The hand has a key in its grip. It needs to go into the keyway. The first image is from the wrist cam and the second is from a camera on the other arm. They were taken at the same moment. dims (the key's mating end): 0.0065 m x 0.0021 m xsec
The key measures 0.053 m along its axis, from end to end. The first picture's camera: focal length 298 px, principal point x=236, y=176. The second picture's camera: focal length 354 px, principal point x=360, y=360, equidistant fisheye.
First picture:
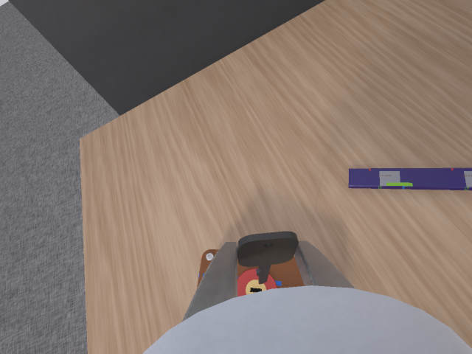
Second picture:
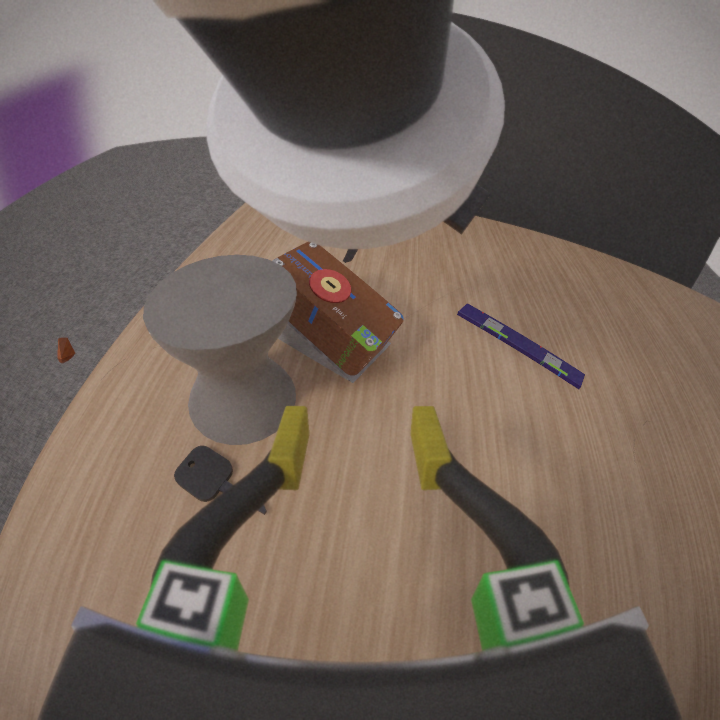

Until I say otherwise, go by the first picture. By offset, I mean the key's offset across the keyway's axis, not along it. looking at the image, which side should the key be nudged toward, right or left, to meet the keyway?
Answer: left

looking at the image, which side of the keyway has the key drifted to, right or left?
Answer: right

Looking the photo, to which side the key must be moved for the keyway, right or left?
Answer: Left

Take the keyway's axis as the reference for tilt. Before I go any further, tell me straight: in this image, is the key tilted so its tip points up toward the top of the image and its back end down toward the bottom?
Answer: No

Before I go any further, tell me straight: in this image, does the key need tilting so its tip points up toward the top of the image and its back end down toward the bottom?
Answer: Yes

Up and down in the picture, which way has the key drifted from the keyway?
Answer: Up

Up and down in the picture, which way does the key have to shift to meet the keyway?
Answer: Down

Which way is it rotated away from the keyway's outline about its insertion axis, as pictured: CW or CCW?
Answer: CCW

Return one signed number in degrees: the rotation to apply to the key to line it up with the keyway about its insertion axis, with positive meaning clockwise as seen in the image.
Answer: 12

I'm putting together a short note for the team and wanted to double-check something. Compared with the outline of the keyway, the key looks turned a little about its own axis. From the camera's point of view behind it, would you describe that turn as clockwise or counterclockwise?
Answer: Counterclockwise
